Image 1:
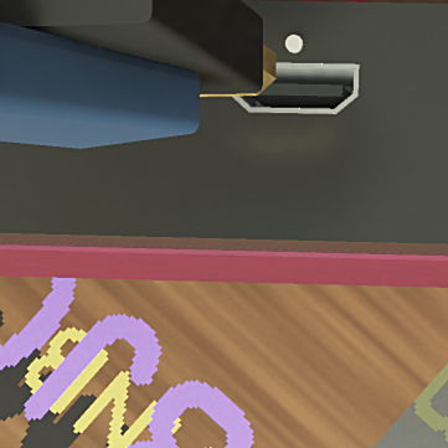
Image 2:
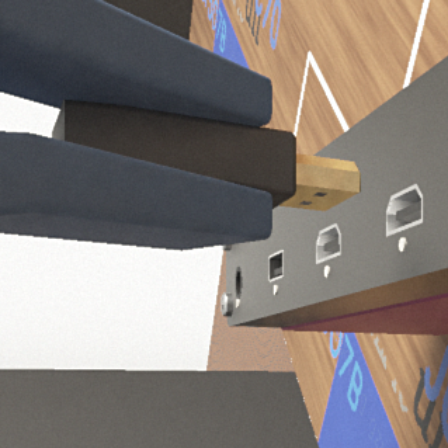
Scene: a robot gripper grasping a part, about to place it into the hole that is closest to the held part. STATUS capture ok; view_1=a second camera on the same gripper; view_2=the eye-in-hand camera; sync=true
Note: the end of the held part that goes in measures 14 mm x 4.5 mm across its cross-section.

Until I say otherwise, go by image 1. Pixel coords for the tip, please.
x=214, y=76
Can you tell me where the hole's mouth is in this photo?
x=293, y=88
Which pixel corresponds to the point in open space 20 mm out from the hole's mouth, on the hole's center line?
x=240, y=42
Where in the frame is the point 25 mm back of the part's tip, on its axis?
x=111, y=13
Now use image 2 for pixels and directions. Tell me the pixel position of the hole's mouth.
x=403, y=210
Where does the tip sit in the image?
x=343, y=186
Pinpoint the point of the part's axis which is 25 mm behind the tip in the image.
x=148, y=160
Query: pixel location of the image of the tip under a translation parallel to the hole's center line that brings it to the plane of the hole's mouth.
x=417, y=194
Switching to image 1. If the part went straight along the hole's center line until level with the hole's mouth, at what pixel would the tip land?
x=245, y=98
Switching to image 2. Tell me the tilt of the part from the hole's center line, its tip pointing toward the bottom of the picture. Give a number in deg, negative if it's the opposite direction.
1.4
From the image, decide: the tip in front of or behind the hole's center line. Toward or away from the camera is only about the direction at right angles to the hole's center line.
In front
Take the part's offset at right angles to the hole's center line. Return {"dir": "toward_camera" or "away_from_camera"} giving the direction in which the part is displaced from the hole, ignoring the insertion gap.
{"dir": "toward_camera"}
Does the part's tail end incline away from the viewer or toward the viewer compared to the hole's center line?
Toward
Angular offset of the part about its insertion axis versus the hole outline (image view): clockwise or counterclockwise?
counterclockwise
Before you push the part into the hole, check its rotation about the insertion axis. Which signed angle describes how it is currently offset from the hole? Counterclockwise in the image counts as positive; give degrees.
+1.6°
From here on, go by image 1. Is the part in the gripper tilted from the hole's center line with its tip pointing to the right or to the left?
Right
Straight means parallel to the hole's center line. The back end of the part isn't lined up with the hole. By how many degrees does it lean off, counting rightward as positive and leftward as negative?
-2.4°
